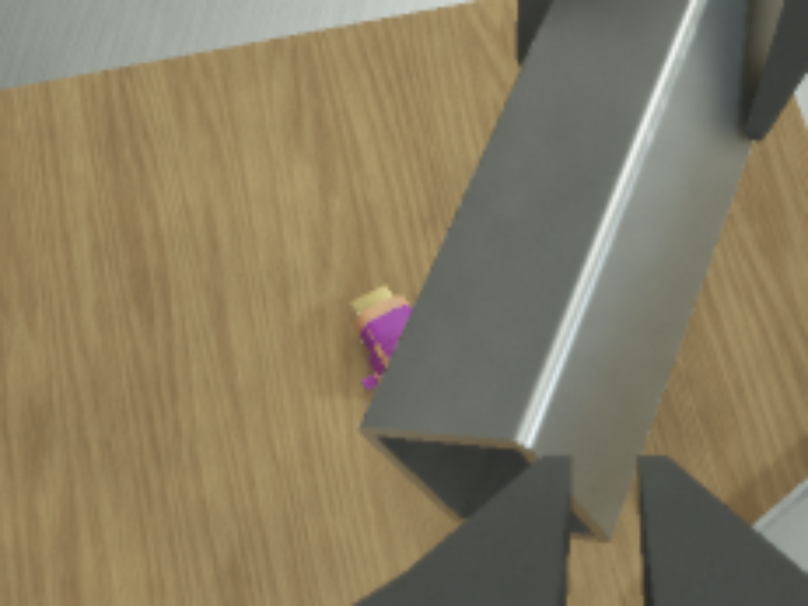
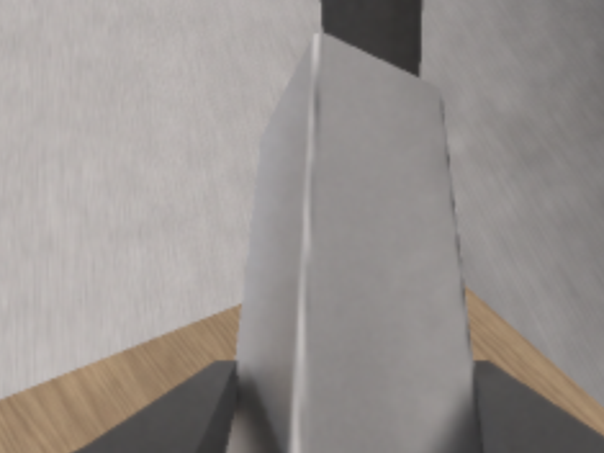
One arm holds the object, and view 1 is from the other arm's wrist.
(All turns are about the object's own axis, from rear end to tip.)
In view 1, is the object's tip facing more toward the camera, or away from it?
toward
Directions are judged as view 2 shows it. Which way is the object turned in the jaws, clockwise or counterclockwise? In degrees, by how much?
27 degrees clockwise
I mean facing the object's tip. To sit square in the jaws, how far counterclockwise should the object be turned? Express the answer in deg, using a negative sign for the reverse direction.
-27
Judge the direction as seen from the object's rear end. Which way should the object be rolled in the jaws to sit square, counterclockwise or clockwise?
counterclockwise
